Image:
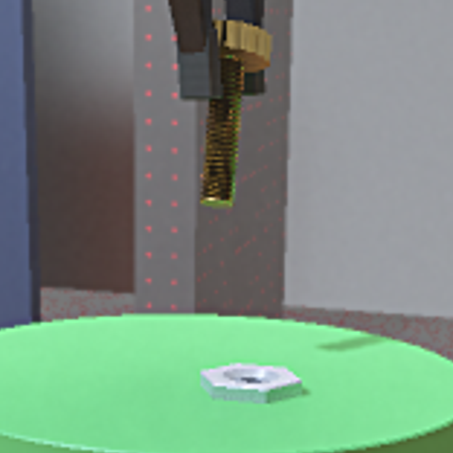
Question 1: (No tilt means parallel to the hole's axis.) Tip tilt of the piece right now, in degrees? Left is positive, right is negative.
+3°
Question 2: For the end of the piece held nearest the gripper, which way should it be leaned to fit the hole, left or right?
left
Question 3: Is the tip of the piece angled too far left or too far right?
Too far left
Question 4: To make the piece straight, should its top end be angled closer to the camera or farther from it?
It should be angled closer to the camera.
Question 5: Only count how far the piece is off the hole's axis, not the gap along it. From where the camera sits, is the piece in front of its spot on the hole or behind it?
behind
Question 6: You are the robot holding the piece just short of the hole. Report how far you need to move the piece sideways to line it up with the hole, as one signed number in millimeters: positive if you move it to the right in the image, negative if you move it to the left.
+8.4 mm
